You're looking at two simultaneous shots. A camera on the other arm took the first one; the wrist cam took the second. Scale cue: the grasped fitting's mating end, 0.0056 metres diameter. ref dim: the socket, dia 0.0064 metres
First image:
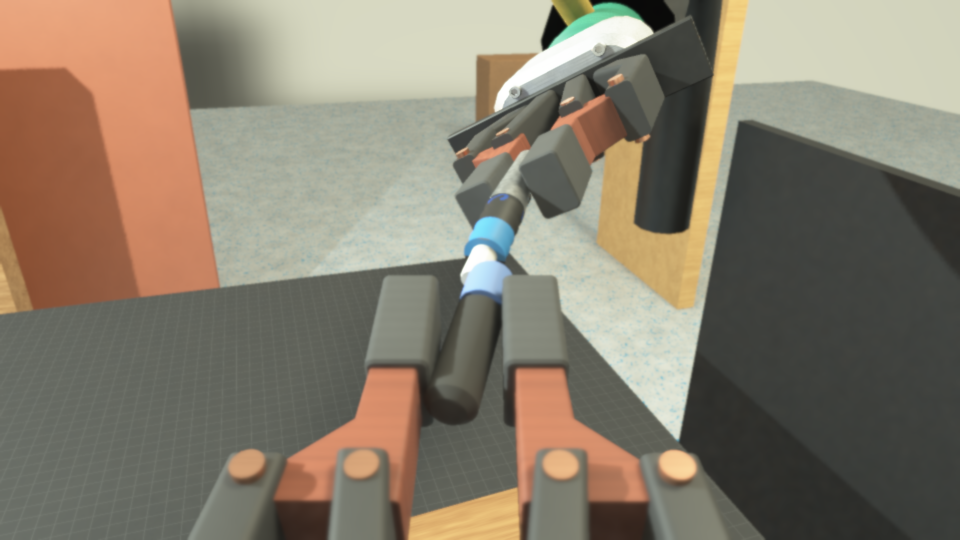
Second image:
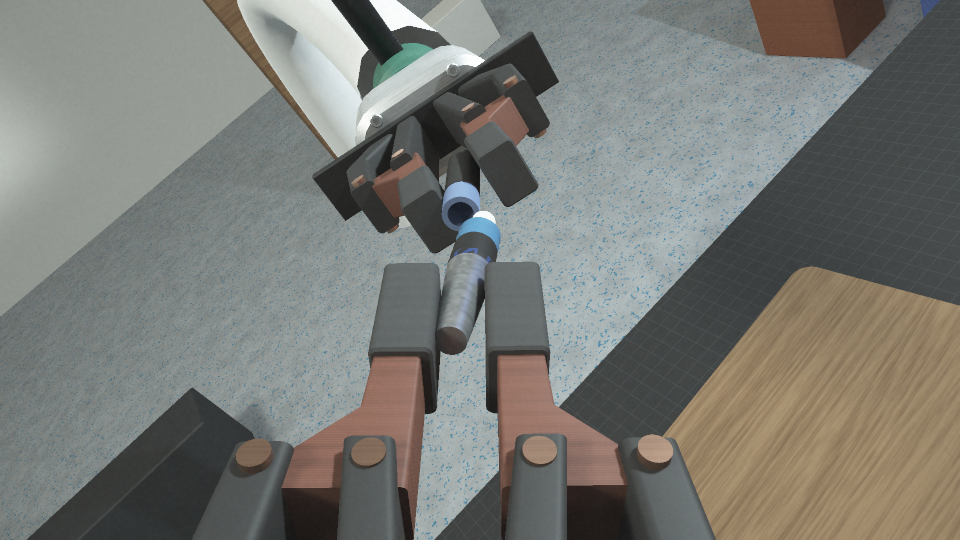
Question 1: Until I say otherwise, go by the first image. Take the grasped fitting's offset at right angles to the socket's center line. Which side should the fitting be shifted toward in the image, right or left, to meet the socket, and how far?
Right, 3.5 mm

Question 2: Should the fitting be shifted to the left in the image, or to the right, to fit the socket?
It should be shifted to the right.

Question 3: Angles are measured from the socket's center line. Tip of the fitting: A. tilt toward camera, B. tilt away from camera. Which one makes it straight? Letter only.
A

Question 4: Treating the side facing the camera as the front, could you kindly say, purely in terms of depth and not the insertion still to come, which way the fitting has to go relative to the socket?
Toward the front

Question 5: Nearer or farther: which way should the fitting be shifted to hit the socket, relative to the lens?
Nearer
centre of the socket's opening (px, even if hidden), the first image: x=491, y=278
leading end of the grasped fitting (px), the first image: x=473, y=280
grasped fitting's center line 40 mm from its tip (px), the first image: x=518, y=181
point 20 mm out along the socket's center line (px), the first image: x=507, y=227
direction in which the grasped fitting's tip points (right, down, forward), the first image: [-0.28, 0.62, -0.73]
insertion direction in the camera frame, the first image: [-0.20, 0.57, -0.80]
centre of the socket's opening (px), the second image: x=460, y=214
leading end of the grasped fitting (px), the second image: x=483, y=221
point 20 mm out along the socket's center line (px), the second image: x=458, y=252
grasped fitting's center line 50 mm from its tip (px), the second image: x=451, y=337
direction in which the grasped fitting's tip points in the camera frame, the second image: [0.11, -0.46, 0.88]
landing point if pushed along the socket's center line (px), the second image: x=483, y=216
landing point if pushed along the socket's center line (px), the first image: x=469, y=289

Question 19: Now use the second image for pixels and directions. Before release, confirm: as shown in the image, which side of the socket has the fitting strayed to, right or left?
Right

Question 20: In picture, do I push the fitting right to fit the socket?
No

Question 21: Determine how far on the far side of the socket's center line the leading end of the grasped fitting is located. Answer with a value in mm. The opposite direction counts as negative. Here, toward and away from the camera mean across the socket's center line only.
+0.3
